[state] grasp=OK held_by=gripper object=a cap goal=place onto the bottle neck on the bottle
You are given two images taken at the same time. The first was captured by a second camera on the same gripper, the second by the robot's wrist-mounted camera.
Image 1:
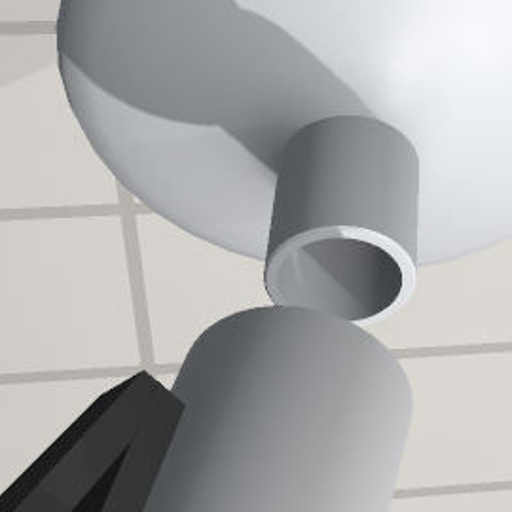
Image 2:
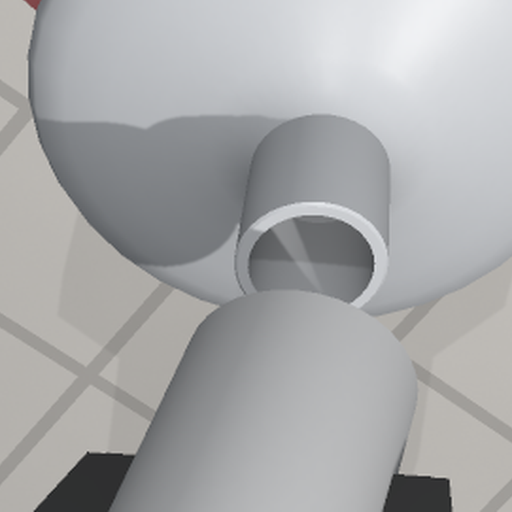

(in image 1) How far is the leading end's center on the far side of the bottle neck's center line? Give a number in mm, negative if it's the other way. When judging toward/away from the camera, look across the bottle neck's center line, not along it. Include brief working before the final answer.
Image 1: leading end at (298, 392), bottle neck at (340, 281)
Image 2: leading end at (303, 377), bottle neck at (311, 265)
Let g be the gap along the axis, d the offset away from image 1's camera, and s the offset to the right in image 1
s ≈ -2.5 mm
In image 1 it looks 8.9 mm out along the axis: 0.74 g + 0.67 d + 0.01 s = 8.9
In image 2 it looks 0.2 mm across the axis (right is positive): 0.78 d + 0.63 s = 0.2
Solving: g = 10.0 mm, d = 2.3 mm
=> 2.3
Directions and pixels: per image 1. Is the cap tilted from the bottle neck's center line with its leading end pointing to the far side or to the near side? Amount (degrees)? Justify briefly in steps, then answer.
If it were straight, the cap would be seen about 52° from end-on
It's seen about 47° from end-on
Its tail end leans 52 - 47 = 5° to the near side, so its leading end points to the far side
=> Far side, 5°
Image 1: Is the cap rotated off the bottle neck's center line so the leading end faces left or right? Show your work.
Leading end at (298, 392)
10 mm back along its center line: (264, 489)
If it were straight, that would be at (287, 501)
The difference has a component of 23.6 px left
At about 13.62 px/mm, that's 23.6 / 13.62 = 1.7 mm
Its tail end leans asin(1.7 / 10) = 10° that way, so its leading end points right
=> Right
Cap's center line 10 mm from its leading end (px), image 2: (267, 474)
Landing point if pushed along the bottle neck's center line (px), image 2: (310, 297)
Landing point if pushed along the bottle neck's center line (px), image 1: (308, 297)
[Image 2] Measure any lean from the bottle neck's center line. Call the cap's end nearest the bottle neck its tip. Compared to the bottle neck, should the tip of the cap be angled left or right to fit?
Left.
